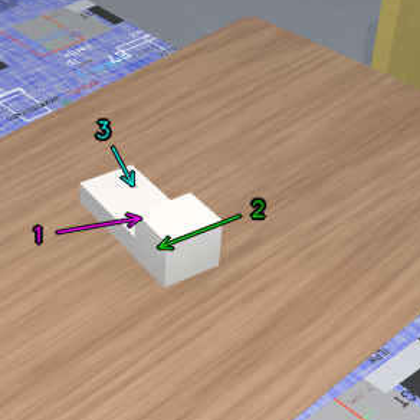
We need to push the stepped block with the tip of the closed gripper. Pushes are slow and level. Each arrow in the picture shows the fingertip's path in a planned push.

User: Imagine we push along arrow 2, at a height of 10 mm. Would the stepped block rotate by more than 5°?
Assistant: Yes
